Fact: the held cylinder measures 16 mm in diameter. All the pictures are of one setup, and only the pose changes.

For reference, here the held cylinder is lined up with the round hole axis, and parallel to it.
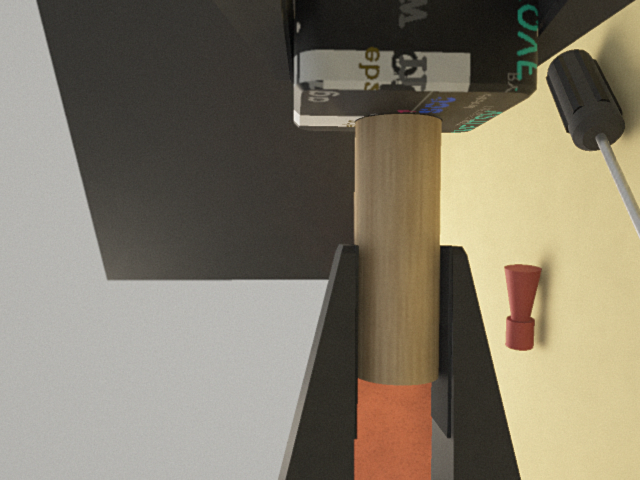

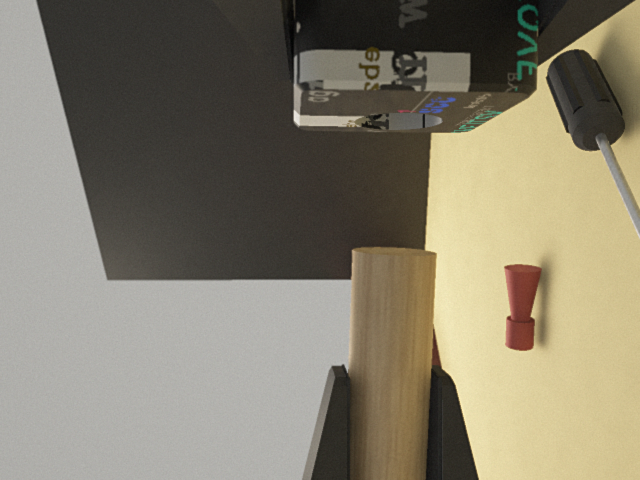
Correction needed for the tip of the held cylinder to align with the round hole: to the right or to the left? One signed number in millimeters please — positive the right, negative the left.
0.4
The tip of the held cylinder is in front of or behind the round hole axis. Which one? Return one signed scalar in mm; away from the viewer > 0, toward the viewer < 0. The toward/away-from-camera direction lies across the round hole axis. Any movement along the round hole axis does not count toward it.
1.9
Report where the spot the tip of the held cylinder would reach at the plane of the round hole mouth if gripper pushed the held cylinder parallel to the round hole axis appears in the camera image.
(395, 123)

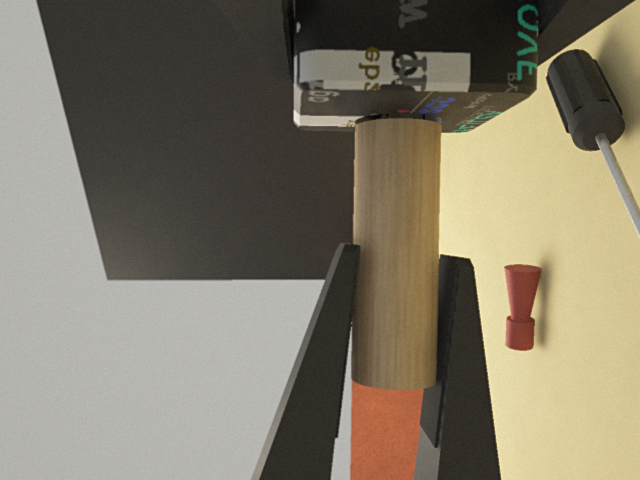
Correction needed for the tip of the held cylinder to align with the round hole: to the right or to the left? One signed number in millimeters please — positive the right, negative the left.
0.0
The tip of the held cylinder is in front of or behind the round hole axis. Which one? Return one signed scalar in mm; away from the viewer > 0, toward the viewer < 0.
0.0
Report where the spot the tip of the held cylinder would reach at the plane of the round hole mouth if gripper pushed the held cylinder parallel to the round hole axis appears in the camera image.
(398, 122)

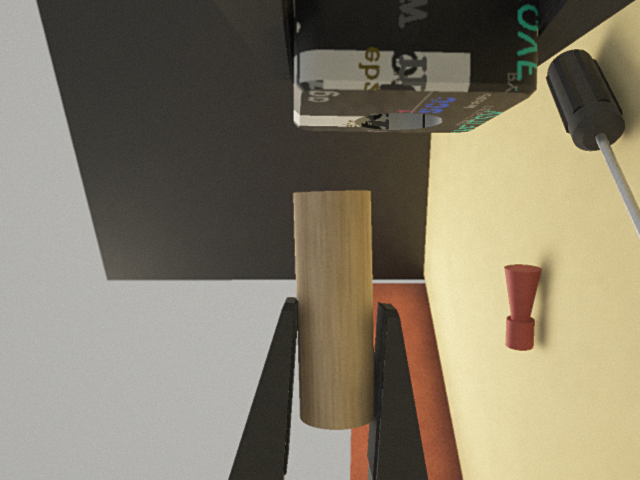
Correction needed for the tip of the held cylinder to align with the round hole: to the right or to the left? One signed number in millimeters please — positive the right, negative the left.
12.8
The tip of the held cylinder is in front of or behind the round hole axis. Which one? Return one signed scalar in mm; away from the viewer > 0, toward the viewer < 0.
10.5
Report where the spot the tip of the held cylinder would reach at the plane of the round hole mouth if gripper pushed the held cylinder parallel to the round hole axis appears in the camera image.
(332, 132)

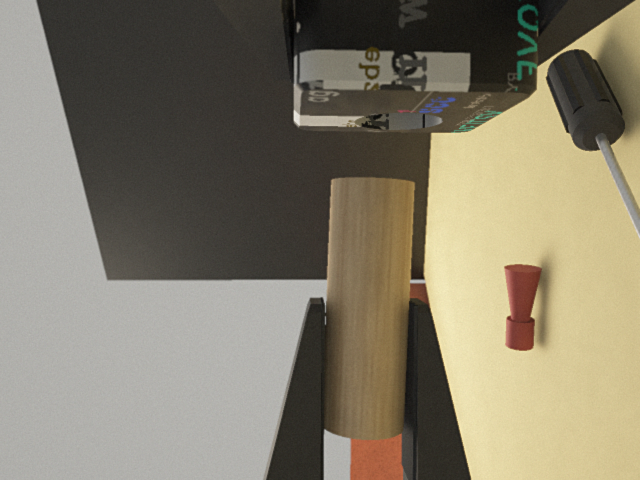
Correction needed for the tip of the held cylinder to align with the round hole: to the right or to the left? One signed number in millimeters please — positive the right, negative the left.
4.7
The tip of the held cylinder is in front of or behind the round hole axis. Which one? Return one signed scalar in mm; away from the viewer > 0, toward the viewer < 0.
2.8
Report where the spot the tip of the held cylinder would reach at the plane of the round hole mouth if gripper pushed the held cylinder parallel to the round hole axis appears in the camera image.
(373, 125)
